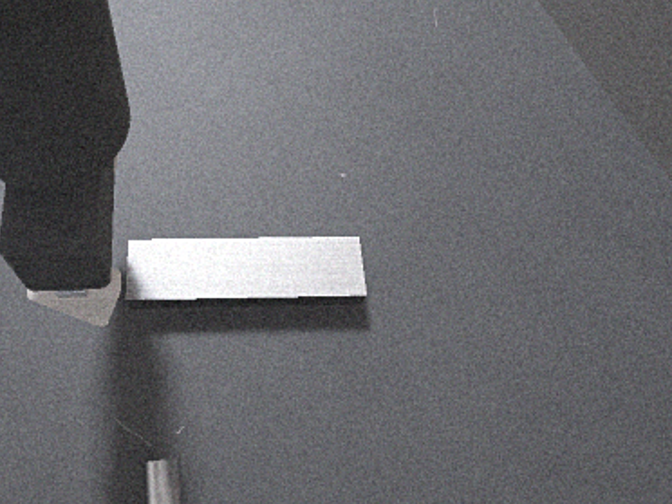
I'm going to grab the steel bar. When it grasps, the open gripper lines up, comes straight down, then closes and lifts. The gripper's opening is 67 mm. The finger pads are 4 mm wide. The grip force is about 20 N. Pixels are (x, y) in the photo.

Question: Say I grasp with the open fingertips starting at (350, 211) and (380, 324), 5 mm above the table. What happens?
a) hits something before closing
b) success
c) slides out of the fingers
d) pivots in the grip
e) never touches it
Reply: c
